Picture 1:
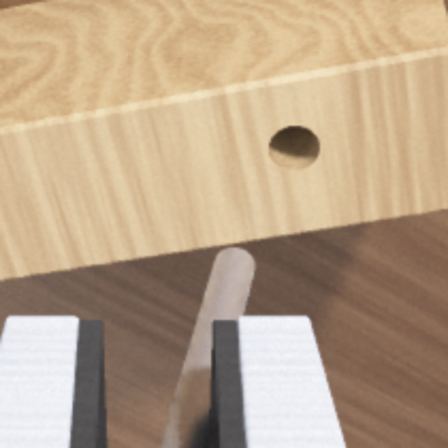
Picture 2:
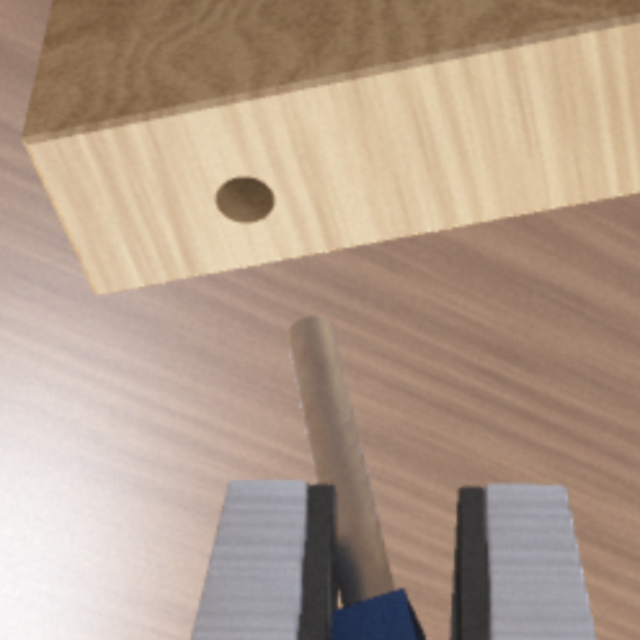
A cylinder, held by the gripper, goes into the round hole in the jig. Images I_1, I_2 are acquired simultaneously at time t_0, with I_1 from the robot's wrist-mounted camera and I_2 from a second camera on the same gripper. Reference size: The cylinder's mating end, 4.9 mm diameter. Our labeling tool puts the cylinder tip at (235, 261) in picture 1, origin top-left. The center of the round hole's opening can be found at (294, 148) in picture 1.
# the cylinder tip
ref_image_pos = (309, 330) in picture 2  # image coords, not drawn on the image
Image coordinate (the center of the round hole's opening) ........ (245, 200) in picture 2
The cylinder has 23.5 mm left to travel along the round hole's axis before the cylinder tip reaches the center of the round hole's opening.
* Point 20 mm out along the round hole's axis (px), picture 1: (298, 235)
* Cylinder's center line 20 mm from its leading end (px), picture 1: (206, 367)
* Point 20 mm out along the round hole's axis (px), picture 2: (238, 319)
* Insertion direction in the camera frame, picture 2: [-0.04, -0.68, 0.73]
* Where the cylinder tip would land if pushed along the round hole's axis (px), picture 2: (310, 188)
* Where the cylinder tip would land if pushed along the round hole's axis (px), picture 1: (236, 157)
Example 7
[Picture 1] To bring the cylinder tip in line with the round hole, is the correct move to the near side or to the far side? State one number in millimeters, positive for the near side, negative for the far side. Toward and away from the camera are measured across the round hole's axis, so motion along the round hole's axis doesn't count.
1
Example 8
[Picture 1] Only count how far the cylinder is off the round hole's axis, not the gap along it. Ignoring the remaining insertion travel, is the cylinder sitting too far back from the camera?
Yes.
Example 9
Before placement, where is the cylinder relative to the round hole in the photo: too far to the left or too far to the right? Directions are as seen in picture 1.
It's too far to the left.
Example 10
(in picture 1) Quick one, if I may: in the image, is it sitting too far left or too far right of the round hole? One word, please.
left
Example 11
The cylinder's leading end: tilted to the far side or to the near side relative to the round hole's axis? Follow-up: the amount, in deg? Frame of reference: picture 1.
1° to the far side
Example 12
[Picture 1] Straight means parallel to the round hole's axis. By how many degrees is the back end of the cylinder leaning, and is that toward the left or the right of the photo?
9°, toward the left.
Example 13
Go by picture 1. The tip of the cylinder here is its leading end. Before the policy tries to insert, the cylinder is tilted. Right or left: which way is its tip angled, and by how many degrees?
Right, 9 degrees
